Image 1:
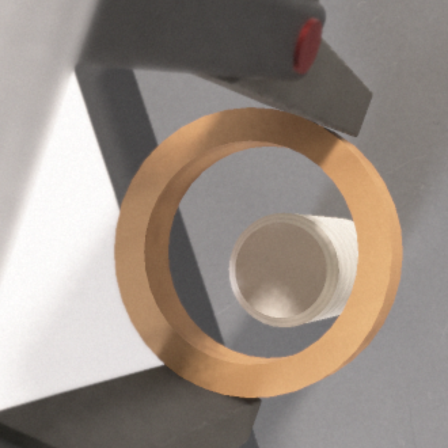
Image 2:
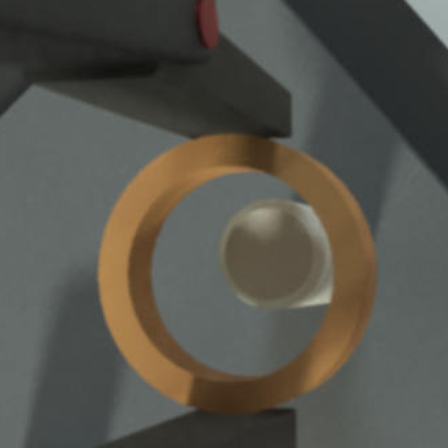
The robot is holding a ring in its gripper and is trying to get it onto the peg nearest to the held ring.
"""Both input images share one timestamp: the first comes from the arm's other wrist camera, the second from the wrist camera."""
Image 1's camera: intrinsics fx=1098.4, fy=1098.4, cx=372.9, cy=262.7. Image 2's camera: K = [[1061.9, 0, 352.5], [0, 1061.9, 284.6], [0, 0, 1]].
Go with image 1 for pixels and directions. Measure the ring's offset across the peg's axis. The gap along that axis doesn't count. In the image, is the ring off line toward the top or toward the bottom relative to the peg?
Toward the top
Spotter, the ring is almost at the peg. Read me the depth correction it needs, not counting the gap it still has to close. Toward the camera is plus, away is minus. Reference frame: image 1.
-1.2 mm
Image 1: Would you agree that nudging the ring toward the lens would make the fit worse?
Yes
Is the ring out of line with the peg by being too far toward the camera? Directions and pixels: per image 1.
Yes
